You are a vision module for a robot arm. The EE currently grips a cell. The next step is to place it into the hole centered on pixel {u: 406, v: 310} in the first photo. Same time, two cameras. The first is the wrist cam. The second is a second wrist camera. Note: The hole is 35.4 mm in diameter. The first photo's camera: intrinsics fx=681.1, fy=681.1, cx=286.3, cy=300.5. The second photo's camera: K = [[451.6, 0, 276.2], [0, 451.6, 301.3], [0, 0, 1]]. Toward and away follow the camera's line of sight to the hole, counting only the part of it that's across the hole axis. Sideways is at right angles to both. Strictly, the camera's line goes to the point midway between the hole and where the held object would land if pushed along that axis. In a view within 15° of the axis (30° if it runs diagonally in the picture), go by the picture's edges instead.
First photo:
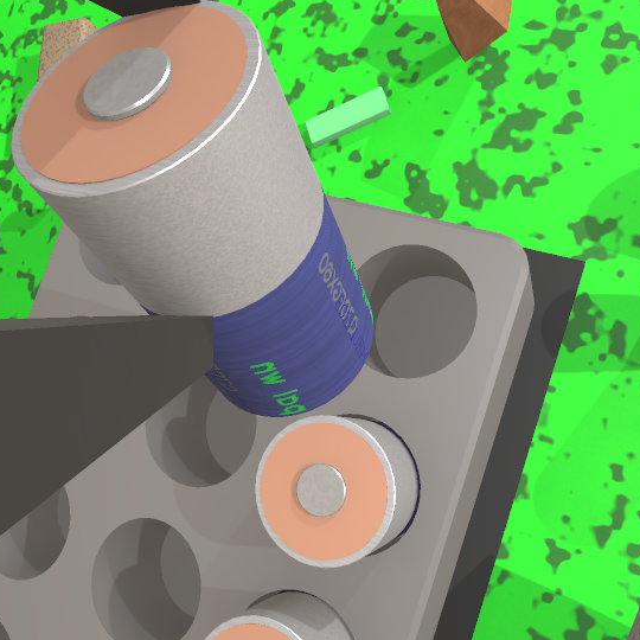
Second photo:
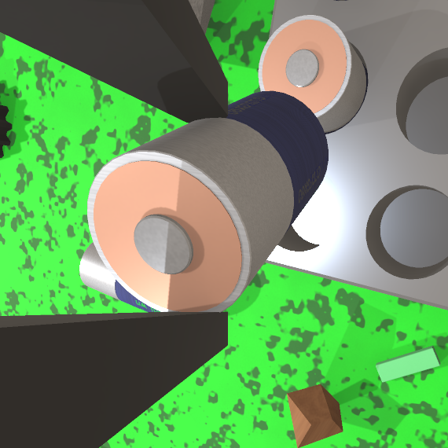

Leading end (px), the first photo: [288, 336]
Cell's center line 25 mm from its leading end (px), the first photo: [240, 261]
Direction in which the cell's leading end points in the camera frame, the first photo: [0.31, 0.53, 0.79]
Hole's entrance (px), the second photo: [297, 208]
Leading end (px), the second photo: [272, 153]
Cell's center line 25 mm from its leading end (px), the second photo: [239, 180]
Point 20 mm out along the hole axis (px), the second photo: [280, 208]
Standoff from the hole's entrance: 53.5 mm
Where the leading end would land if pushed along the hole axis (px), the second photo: [322, 168]
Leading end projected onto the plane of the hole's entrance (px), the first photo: [362, 366]

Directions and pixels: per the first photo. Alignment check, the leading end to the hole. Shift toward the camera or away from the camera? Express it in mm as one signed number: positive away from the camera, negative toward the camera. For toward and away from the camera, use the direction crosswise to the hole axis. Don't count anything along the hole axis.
-2.3

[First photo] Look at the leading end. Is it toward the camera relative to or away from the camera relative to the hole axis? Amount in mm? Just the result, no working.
Away, 2.3 mm

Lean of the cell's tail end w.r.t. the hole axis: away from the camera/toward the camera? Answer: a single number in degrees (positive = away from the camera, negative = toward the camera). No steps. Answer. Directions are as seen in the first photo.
11

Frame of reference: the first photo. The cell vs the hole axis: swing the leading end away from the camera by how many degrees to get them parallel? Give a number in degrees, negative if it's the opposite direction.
11

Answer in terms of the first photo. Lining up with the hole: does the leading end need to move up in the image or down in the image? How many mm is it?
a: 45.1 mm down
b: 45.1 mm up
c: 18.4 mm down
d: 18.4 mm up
d

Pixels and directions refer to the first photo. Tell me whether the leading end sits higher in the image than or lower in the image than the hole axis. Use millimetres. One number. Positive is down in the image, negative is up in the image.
18.4

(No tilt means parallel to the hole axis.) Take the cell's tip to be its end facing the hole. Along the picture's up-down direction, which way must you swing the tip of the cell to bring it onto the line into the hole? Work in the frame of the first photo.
Upward

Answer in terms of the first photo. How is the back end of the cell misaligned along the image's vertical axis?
Tilted up

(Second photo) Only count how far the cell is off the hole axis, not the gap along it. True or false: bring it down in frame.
True

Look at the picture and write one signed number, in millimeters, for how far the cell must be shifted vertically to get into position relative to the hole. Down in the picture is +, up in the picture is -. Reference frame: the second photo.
+16.9 mm
